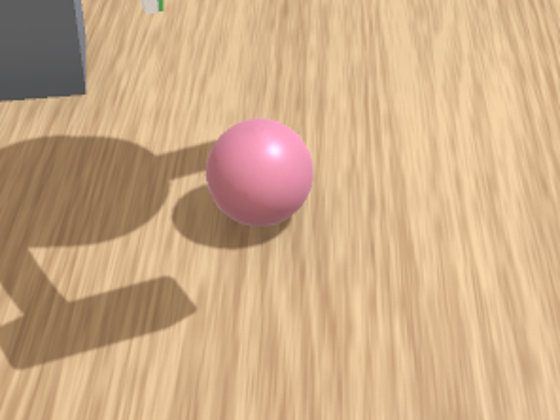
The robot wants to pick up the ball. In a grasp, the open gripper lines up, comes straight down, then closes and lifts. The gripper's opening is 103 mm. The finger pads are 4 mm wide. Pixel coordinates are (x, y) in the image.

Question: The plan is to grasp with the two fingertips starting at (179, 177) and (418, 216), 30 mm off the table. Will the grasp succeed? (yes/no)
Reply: no
